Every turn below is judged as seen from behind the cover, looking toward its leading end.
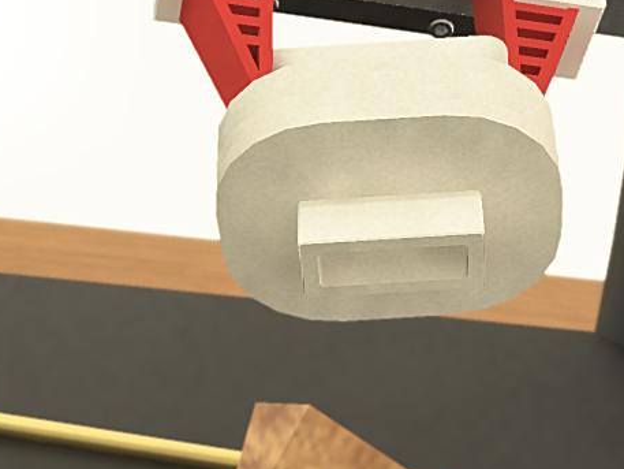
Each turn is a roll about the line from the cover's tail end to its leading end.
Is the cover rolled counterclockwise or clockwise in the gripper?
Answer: clockwise
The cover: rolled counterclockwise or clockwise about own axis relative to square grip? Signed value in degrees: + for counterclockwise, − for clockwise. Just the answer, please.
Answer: -15
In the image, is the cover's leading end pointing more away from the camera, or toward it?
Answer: toward
